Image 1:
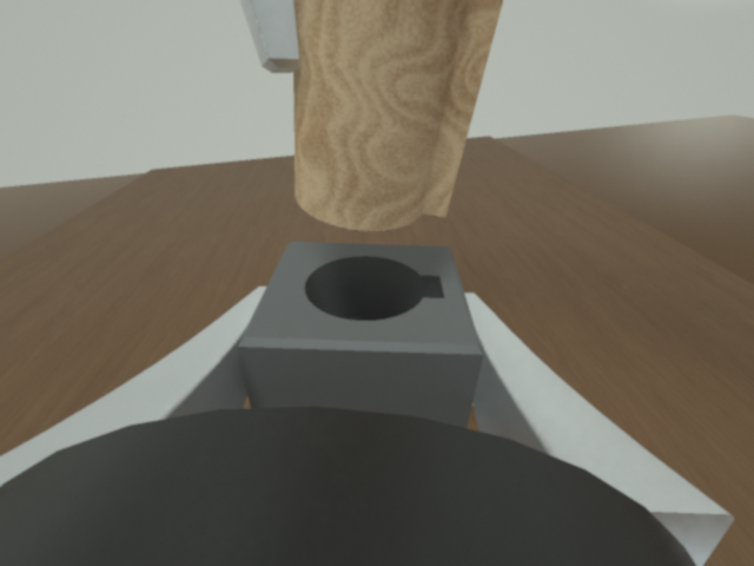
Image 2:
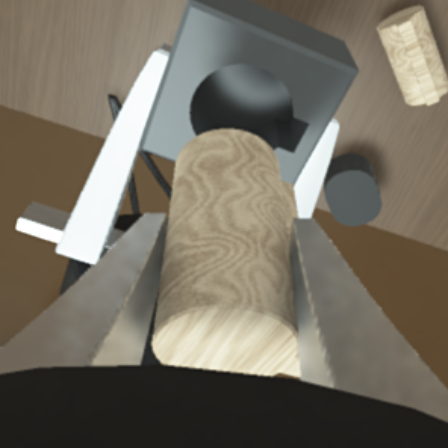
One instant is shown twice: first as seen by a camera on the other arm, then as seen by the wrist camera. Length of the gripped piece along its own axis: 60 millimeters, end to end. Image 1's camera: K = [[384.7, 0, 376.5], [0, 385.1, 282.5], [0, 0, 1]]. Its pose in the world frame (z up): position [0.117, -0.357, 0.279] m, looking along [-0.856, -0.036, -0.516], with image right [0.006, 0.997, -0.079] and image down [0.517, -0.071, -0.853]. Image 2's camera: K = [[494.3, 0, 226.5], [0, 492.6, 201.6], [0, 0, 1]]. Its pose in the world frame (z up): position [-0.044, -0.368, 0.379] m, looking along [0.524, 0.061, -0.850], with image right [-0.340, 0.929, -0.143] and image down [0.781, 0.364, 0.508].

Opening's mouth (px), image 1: (365, 284)
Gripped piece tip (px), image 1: (360, 198)
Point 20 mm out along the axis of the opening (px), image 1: (365, 220)
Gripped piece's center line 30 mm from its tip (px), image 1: (375, 57)
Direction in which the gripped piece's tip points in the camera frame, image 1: [-0.12, 0.77, 0.63]
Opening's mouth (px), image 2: (241, 115)
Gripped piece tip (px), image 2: (227, 170)
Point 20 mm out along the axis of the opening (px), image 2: (239, 141)
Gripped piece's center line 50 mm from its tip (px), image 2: (226, 310)
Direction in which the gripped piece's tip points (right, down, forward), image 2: [0.00, -0.68, 0.74]
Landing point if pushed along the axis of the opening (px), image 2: (231, 130)
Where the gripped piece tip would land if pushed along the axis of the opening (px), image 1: (360, 296)

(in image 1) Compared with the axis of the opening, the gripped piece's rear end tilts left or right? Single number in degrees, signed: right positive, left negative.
5

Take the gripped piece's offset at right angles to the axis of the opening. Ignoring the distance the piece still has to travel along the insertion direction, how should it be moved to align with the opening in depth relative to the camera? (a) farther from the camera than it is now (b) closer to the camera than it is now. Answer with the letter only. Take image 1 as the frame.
a

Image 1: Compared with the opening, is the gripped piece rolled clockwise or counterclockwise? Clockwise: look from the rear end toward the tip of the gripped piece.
Clockwise

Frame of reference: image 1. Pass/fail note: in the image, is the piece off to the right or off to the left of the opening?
Off to the left

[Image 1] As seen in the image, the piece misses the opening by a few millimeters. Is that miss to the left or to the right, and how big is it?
To the left, 1.3 mm

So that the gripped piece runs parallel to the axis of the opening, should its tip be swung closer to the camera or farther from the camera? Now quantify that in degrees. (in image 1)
Closer, 8°

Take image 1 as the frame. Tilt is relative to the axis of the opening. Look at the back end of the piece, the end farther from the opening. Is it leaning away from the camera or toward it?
Toward it

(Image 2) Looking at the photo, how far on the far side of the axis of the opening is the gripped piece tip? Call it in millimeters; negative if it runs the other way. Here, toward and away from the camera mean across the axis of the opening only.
5.8

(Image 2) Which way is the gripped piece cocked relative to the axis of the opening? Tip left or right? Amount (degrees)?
Left, 3°

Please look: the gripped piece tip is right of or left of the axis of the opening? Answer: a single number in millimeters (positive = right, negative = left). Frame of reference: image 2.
-2.9

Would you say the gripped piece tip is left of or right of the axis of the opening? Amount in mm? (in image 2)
Left, 2.9 mm
